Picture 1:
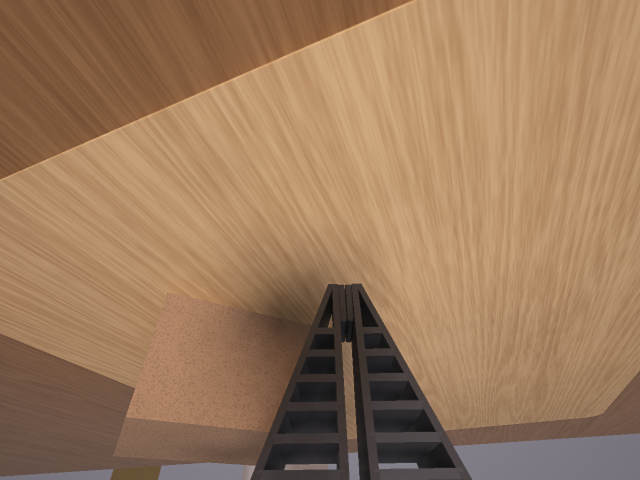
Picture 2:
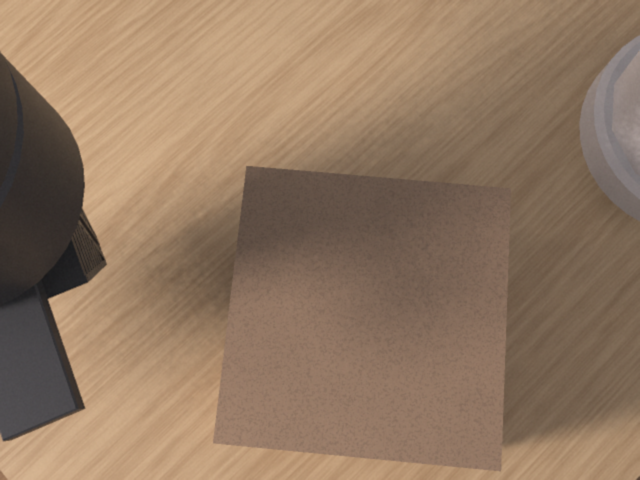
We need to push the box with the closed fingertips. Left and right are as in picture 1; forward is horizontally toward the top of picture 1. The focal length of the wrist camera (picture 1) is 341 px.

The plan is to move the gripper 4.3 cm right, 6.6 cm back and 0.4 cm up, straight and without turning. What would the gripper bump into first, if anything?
Nothing
